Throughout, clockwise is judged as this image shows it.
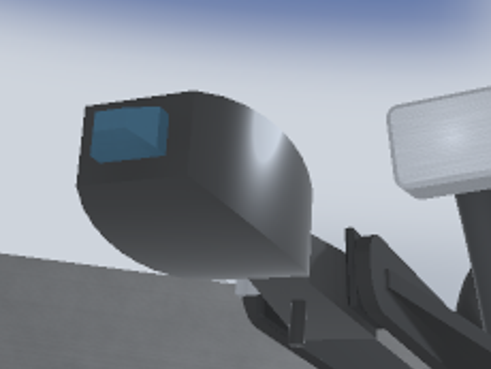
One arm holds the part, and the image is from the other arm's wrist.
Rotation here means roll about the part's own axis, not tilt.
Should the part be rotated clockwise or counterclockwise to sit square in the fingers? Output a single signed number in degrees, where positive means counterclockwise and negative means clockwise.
5
